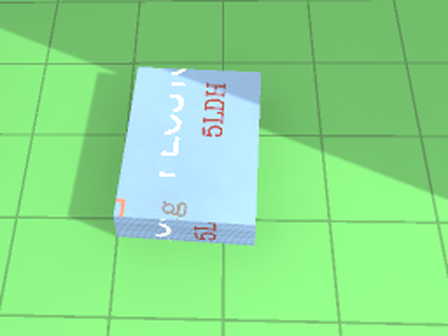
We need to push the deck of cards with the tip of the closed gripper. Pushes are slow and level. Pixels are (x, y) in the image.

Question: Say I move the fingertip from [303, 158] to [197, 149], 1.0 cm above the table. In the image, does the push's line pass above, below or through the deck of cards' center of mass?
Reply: Through it

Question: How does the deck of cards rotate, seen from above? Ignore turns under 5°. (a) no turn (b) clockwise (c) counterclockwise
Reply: a
